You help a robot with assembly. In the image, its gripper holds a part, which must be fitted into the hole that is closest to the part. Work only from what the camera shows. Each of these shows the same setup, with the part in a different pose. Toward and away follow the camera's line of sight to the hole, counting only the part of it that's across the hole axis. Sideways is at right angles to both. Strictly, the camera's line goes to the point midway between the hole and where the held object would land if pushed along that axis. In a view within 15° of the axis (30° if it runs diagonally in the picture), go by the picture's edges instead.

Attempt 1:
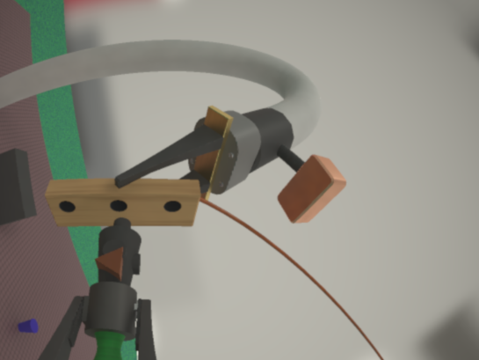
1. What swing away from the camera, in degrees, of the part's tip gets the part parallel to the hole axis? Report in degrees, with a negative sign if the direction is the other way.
-1
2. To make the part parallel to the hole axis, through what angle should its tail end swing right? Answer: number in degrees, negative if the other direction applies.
4
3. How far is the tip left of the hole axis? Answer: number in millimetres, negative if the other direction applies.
-3.7
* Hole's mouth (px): [118, 206]
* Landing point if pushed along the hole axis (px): [124, 204]

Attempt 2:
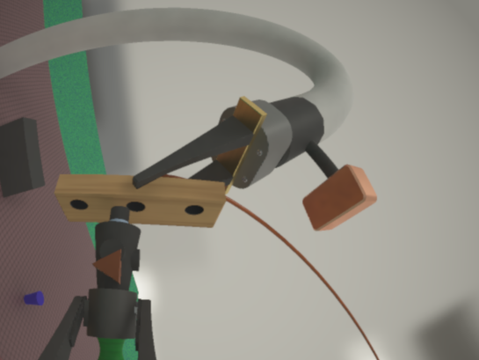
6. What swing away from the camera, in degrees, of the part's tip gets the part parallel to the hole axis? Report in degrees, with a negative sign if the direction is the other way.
7
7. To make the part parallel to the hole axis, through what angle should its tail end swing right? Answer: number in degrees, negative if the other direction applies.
0
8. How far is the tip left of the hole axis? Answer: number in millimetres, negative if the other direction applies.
9.0
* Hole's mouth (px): [135, 206]
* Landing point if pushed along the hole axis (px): [121, 199]

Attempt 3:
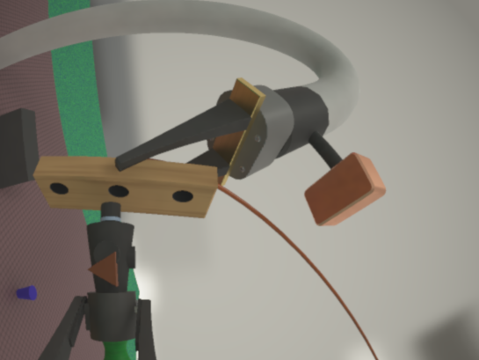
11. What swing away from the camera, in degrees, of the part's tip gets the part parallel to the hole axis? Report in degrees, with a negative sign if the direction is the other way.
15
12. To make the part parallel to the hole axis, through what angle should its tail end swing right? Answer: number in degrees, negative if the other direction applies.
-9
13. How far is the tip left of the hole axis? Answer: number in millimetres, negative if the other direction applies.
2.8
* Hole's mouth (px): [118, 191]
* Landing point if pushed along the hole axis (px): [113, 191]
